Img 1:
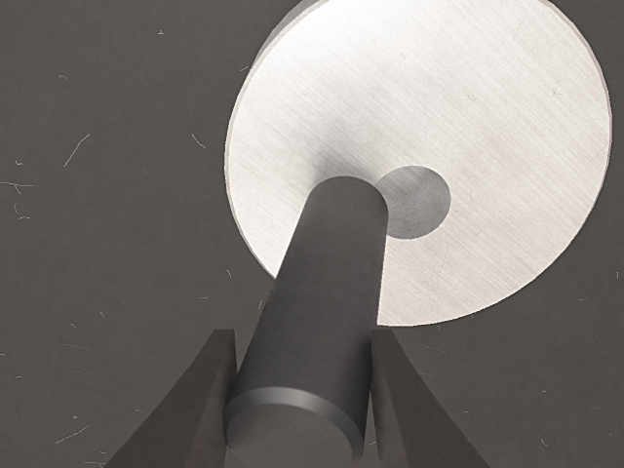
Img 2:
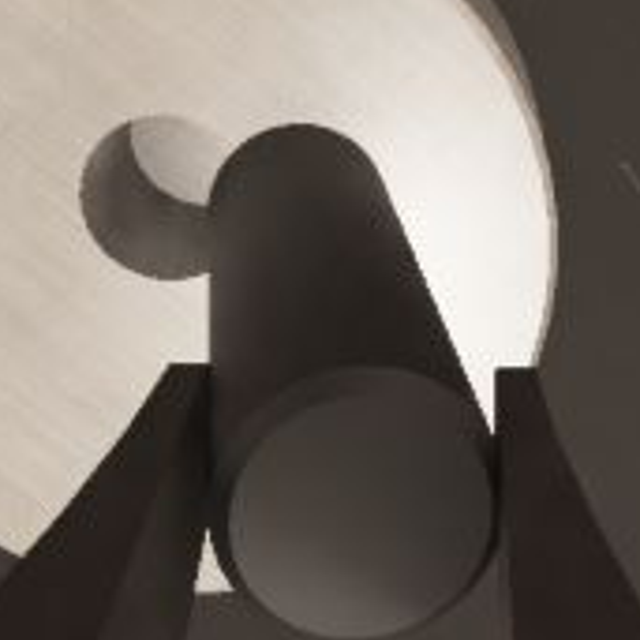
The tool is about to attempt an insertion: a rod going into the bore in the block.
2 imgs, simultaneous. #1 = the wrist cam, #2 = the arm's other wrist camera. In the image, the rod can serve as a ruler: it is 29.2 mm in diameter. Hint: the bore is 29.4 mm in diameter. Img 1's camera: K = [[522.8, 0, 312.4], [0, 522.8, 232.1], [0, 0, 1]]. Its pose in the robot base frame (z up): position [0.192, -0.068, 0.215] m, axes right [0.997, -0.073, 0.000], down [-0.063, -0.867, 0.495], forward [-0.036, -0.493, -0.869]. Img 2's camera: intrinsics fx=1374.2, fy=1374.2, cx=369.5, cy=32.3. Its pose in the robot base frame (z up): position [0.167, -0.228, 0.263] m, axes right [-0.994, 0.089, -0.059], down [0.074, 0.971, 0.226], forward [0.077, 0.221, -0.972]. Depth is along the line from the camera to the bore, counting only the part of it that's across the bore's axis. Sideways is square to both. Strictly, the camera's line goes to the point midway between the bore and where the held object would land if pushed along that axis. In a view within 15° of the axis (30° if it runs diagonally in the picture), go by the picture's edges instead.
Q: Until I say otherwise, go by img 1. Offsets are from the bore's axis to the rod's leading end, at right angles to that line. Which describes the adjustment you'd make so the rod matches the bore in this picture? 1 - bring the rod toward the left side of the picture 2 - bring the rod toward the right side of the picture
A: 2
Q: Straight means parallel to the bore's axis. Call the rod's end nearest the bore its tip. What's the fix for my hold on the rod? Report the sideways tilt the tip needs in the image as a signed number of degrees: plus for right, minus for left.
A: -10.3°
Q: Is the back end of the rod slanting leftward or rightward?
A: It slants leftward.
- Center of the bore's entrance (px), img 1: (409, 203)
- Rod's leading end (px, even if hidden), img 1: (346, 211)
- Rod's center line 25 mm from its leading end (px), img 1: (337, 250)
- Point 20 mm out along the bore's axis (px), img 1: (419, 231)
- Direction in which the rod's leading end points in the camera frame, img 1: [0.17, -0.52, 0.84]
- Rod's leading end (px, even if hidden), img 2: (297, 207)
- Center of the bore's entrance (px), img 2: (166, 198)
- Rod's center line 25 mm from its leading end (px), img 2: (308, 260)
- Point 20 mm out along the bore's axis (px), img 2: (139, 243)
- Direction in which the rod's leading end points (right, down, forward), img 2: [-0.12, -0.19, 0.98]
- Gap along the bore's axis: 4.9 mm
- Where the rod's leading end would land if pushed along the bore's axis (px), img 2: (300, 196)
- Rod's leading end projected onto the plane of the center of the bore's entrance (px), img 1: (346, 205)
